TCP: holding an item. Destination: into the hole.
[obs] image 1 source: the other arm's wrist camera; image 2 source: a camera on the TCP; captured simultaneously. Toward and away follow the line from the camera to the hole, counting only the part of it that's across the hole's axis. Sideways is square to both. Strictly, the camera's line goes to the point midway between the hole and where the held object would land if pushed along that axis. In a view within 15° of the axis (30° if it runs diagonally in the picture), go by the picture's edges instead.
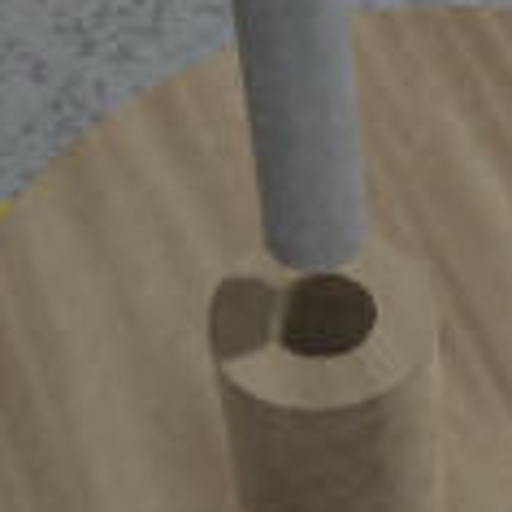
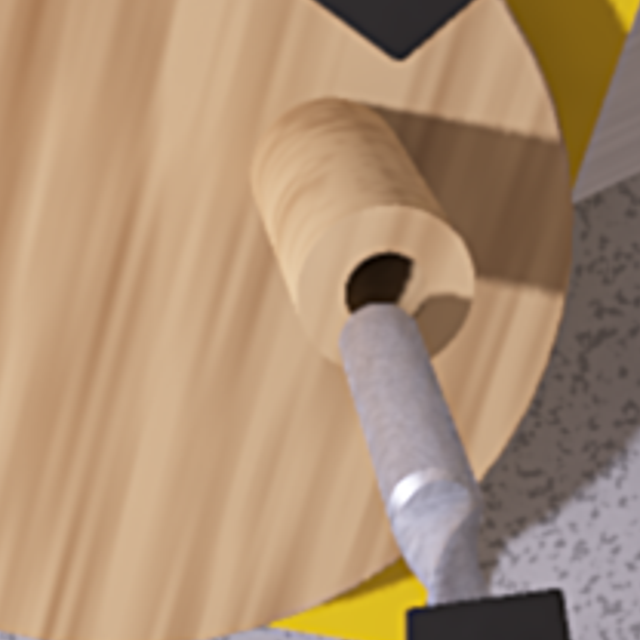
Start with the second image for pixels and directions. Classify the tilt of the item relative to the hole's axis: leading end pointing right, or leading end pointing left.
Right
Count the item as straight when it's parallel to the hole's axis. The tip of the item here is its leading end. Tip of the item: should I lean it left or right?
Left.
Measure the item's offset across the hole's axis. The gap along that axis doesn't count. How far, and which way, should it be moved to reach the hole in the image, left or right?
3.1 mm right
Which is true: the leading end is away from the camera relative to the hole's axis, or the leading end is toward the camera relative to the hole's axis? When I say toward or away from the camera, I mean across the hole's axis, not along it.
Away
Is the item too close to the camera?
No.
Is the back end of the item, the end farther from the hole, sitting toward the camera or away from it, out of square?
Away from it
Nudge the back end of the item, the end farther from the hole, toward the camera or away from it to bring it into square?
Toward the camera
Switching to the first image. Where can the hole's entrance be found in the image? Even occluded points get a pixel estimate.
[322, 315]
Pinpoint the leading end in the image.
[317, 241]
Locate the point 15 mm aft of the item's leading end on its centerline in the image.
[303, 123]
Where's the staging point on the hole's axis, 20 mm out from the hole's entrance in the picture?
[306, 173]
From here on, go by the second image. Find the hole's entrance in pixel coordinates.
[386, 291]
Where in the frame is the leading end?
[378, 337]
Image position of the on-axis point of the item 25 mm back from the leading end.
[414, 444]
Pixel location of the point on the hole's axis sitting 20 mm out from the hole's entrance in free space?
[419, 360]
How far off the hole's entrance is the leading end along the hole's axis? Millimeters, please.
6.5 mm
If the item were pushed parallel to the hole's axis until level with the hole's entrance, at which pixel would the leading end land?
[368, 316]
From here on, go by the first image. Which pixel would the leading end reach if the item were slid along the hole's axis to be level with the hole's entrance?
[321, 284]
